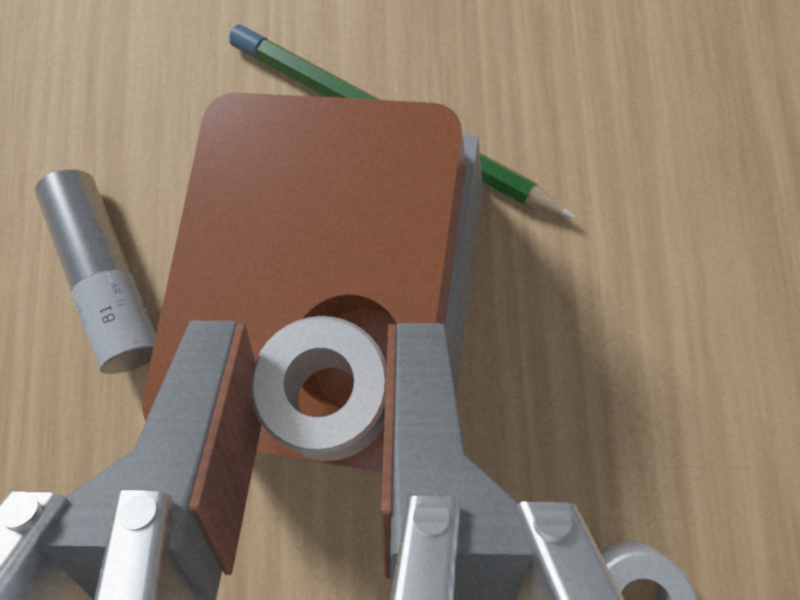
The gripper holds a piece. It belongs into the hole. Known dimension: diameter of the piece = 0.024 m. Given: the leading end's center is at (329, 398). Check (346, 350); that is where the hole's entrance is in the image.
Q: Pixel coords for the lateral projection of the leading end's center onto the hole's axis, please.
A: (336, 345)
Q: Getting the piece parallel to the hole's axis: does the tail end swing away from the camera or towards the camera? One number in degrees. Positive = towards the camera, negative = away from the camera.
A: -6
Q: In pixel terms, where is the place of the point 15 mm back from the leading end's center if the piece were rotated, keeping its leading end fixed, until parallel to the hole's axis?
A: (306, 393)
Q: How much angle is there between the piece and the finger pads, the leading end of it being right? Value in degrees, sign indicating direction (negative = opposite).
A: 0
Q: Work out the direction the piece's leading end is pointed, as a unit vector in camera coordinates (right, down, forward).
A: [0.01, 0.31, 0.95]
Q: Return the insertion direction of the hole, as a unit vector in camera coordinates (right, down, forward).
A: [0.17, 0.19, 0.97]
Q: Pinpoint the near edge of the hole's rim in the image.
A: (399, 369)
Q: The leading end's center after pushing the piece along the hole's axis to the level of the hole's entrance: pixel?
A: (339, 400)
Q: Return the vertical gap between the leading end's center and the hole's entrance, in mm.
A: 7.8 mm
